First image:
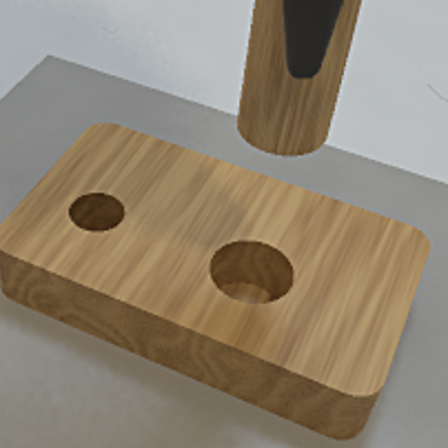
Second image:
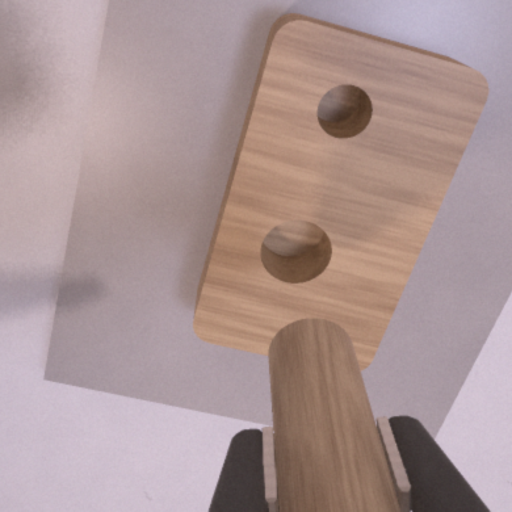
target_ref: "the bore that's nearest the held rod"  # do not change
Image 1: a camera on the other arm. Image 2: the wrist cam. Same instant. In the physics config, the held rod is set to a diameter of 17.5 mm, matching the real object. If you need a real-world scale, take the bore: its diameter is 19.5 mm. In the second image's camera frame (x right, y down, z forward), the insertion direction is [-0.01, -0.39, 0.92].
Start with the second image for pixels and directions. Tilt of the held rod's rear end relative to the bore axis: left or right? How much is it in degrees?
0 deg
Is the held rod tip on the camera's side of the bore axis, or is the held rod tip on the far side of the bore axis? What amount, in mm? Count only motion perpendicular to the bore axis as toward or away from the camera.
Far side, 0.1 mm
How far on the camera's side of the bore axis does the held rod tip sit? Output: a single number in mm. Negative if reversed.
-0.1
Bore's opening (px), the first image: (251, 270)
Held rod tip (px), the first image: (282, 126)
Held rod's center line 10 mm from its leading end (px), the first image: (290, 83)
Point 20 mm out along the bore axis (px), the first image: (264, 208)
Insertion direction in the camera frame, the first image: [-0.04, 0.69, 0.72]
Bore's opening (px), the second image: (296, 252)
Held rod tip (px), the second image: (310, 353)
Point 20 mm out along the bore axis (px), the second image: (303, 292)
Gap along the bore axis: 42.6 mm
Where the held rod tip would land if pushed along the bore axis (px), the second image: (293, 253)
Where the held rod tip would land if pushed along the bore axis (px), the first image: (252, 273)
